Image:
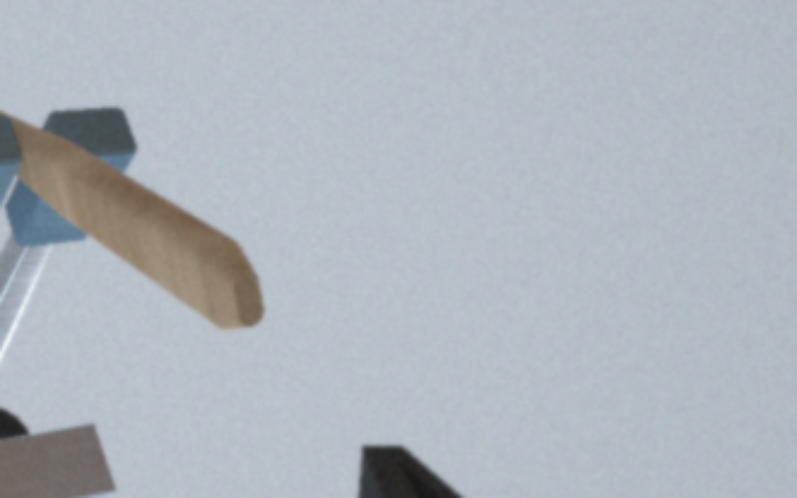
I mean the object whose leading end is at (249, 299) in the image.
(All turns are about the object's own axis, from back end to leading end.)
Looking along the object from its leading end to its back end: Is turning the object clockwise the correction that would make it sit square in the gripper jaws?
yes
